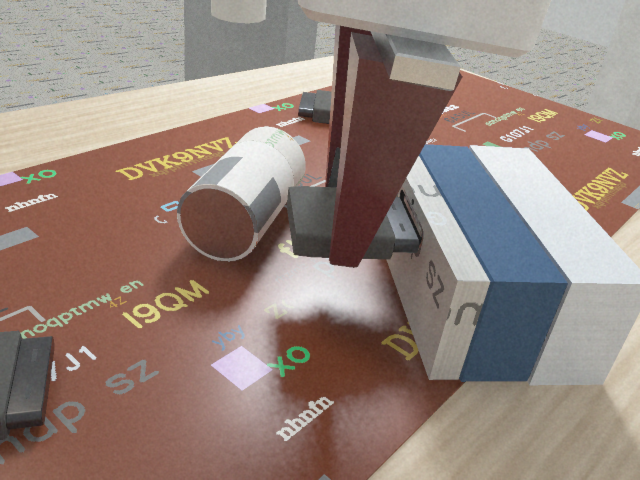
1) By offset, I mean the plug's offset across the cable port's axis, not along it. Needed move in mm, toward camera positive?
-3.6 mm

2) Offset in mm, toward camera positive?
3.6 mm

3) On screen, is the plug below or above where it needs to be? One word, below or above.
below

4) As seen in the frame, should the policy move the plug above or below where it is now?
Above
